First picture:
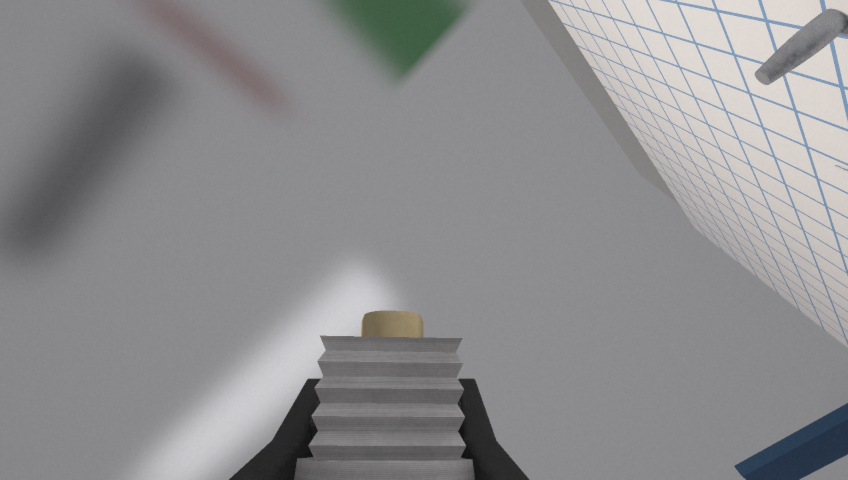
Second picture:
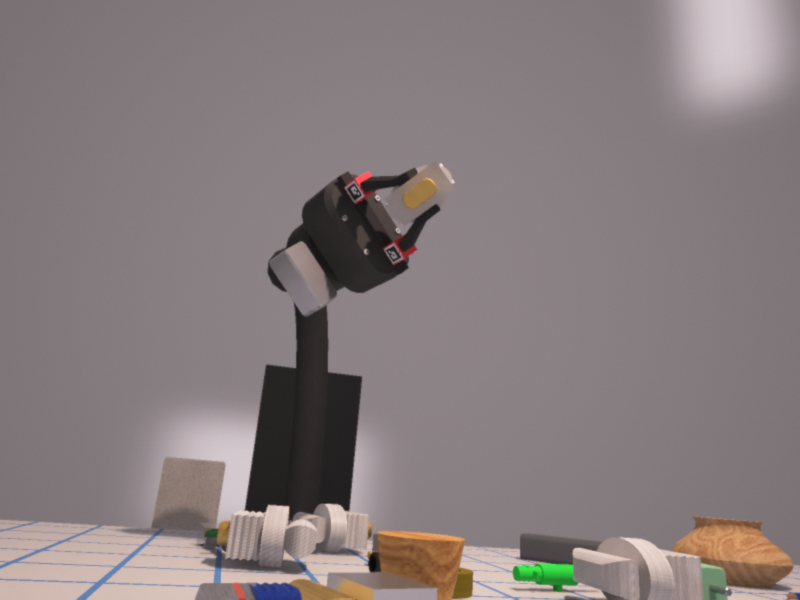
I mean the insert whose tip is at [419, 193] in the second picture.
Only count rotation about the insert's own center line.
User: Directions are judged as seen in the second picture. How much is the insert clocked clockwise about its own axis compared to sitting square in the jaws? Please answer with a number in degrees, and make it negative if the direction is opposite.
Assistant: -4

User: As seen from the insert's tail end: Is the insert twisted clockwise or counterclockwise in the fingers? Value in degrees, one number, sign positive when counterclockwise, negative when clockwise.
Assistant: -4
